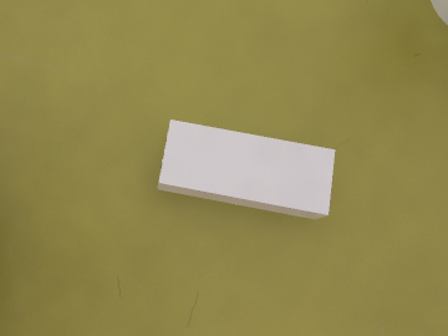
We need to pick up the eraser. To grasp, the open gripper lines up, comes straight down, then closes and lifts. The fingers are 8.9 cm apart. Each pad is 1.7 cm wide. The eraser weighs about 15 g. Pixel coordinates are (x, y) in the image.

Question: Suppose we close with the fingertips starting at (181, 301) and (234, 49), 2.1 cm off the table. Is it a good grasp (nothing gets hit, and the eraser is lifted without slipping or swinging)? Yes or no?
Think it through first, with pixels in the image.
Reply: Way in: clear.
Between the pads: nothing. They close 0.8 cm short of it.
Answer: No
